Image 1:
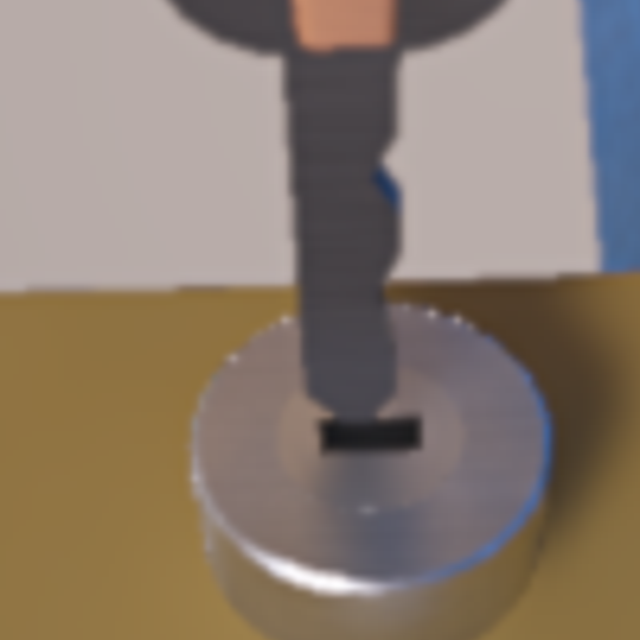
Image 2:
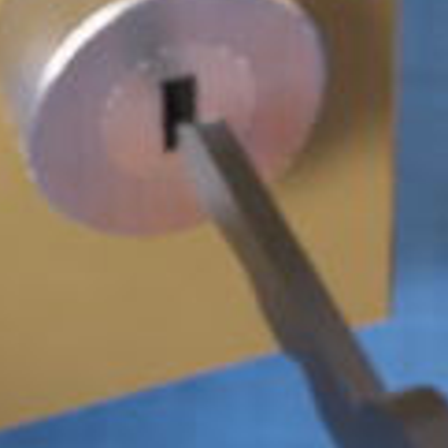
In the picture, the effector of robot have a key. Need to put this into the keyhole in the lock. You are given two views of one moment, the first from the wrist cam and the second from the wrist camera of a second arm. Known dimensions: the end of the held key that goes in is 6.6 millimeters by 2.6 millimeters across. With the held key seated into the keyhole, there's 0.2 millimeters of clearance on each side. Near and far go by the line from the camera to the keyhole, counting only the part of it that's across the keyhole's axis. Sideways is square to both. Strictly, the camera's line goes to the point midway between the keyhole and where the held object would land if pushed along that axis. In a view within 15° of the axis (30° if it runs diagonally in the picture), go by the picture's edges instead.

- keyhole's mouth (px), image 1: (370, 435)
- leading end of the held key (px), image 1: (356, 406)
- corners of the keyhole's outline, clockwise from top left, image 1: (318, 419), (420, 415), (423, 451), (318, 455)
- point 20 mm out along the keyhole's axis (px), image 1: (363, 241)
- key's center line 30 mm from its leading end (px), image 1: (343, 79)
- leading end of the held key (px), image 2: (195, 131)
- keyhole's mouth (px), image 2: (179, 113)
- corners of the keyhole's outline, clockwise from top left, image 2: (159, 81), (196, 72), (199, 144), (162, 153)
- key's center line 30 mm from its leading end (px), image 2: (358, 415)
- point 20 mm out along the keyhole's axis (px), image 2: (279, 286)
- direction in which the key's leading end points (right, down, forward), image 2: [-0.30, -0.46, 0.84]
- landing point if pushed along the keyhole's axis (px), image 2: (179, 104)
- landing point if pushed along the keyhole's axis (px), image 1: (357, 435)
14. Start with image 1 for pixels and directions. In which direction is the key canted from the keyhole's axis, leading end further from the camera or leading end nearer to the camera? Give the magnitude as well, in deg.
0°
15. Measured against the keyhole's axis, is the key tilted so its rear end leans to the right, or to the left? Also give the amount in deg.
0°
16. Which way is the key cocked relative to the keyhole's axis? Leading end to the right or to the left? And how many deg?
0°
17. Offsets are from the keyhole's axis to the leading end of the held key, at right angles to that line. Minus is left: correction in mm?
0.8 mm
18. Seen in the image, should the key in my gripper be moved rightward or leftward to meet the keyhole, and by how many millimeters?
Rightward, 0.8 mm
